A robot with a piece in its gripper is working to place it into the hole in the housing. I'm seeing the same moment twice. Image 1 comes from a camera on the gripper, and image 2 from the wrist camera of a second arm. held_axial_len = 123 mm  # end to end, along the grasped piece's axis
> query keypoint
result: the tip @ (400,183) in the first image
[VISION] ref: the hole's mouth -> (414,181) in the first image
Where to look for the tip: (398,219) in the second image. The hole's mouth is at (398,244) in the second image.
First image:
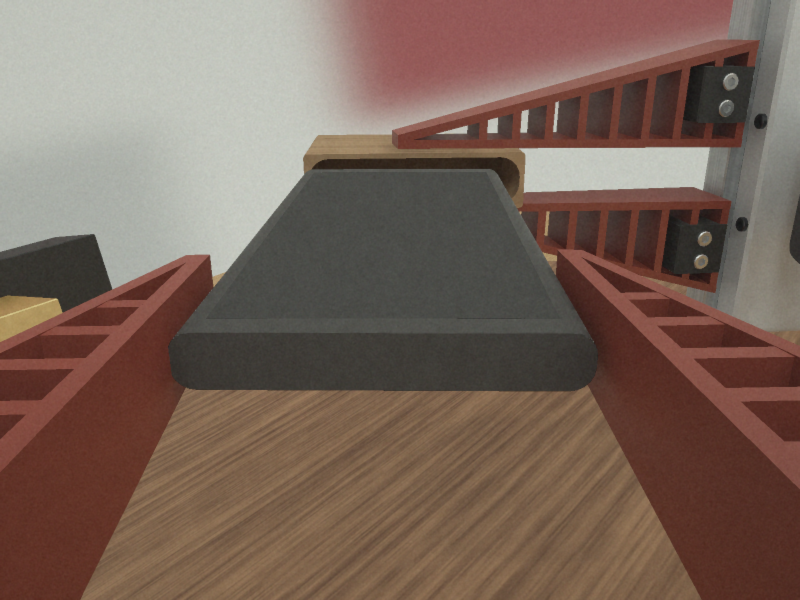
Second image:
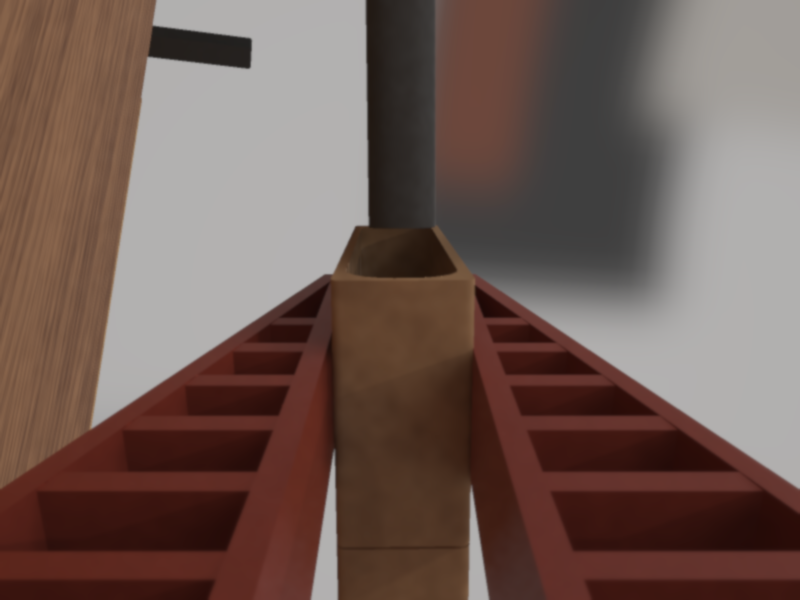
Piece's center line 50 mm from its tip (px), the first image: (395,226)
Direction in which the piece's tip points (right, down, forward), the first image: [0.02, -0.35, 0.94]
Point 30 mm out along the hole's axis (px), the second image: (398,52)
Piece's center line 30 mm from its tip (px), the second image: (397,33)
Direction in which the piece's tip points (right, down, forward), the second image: [0.01, 0.99, 0.15]
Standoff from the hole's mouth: 4 mm
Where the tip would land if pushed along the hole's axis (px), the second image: (398,241)
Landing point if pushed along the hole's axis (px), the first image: (400,181)

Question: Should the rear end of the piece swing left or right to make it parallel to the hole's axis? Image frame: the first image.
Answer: Right

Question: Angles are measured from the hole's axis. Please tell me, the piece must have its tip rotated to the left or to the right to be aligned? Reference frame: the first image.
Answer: To the left.

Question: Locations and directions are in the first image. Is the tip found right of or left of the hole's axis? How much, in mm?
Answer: Left, 4 mm

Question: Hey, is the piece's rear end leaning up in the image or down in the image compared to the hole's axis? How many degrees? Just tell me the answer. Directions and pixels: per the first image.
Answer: 0 degrees

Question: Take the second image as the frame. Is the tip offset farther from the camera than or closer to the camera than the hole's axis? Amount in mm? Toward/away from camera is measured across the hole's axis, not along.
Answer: Farther, 4 mm

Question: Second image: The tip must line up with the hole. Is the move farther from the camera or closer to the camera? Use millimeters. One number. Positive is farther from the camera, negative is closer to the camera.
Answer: -4
